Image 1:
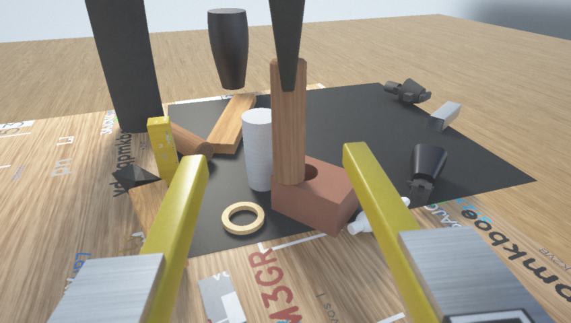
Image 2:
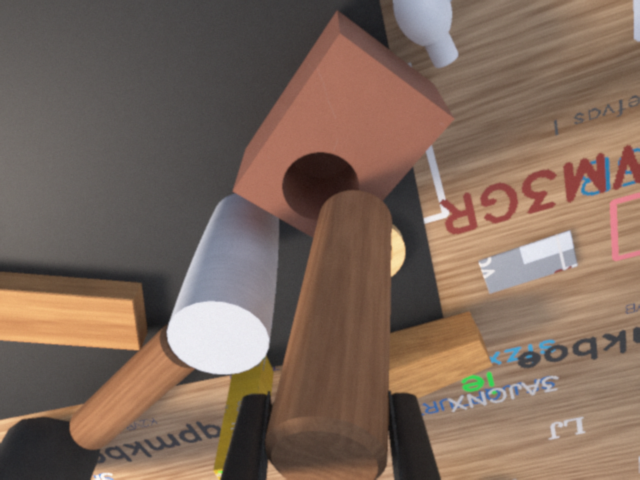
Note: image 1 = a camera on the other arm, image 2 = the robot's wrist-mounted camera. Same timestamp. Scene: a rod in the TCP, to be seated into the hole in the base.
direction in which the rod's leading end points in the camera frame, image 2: [0.13, -0.57, 0.82]
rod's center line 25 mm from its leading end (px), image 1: (288, 152)
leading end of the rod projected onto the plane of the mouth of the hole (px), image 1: (288, 180)
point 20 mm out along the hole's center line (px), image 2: (320, 216)
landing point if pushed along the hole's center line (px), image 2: (355, 217)
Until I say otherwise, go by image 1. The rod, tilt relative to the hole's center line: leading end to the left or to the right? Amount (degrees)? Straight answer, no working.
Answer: 1° right
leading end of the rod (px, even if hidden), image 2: (355, 219)
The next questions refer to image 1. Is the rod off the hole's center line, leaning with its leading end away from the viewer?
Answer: no
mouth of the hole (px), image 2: (320, 187)
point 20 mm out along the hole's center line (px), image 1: (303, 152)
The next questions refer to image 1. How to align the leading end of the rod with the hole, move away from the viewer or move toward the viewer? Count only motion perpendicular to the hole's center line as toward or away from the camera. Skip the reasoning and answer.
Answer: away
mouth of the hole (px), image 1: (302, 171)
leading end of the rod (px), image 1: (288, 178)
